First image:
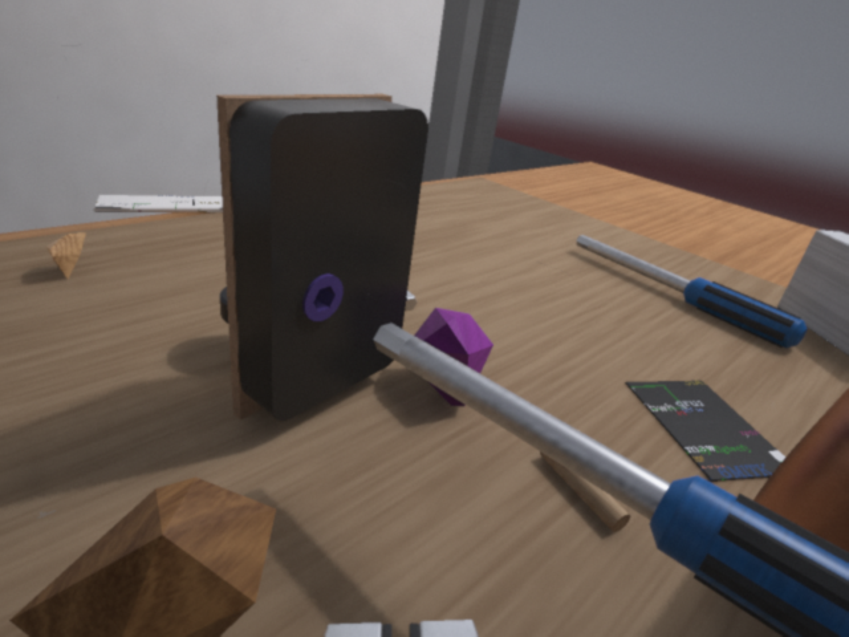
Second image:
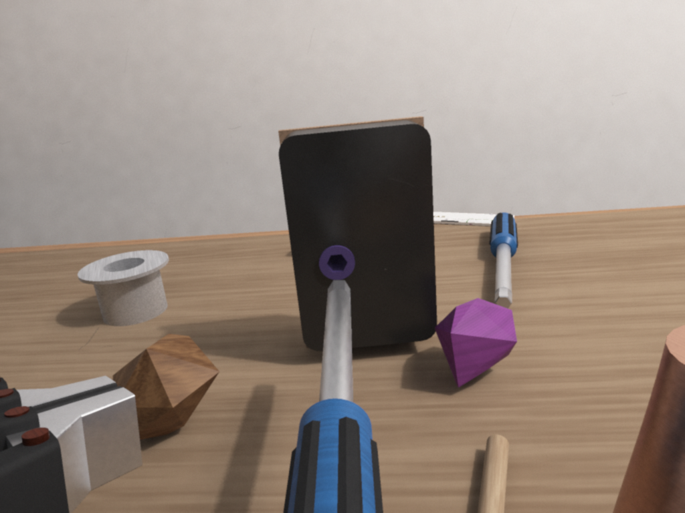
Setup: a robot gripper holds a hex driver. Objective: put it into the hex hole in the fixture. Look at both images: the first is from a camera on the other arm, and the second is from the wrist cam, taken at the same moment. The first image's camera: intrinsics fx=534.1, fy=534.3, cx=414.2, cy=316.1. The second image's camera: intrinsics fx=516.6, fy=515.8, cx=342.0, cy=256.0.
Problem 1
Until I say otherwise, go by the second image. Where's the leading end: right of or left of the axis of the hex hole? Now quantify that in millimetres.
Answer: right, 0.1 mm
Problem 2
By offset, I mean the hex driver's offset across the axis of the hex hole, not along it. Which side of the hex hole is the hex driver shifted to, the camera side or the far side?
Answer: The far side, 0.9 mm.
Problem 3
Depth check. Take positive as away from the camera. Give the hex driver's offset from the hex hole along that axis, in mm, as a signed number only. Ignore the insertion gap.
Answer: +0.9
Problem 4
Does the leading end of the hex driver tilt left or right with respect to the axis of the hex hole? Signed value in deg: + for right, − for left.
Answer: 2.2
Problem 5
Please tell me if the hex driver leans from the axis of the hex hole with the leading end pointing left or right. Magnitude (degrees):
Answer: right, 2.2 degrees
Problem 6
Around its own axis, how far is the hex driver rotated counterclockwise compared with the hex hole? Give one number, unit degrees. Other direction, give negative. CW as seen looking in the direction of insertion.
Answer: -5.2
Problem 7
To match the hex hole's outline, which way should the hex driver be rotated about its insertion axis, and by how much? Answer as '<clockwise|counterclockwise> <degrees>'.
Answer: counterclockwise 5.2
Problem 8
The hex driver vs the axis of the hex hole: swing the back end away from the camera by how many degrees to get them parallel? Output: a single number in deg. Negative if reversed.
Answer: 0.8
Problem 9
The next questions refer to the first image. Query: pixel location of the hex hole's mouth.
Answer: (324, 298)
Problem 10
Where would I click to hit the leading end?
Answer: (382, 335)
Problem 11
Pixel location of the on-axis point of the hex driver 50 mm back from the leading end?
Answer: (540, 430)
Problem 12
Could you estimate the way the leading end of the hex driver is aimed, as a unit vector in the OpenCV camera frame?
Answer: [-0.73, -0.40, 0.56]
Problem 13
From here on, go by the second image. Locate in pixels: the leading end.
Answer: (339, 288)
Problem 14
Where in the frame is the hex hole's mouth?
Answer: (337, 263)
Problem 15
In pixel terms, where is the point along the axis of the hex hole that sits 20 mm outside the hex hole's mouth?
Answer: (338, 282)
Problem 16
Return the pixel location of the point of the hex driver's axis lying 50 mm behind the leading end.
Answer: (337, 358)
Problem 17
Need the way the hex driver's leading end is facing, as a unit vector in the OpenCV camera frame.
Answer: [0.00, -0.32, 0.95]
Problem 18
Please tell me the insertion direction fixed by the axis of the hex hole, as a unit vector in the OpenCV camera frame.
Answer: [-0.04, -0.33, 0.94]
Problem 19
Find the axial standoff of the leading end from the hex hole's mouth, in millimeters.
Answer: 24.0 mm
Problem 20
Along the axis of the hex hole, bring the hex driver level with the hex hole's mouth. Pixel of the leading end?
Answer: (337, 265)
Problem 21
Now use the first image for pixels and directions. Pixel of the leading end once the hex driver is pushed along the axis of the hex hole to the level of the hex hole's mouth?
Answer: (324, 301)
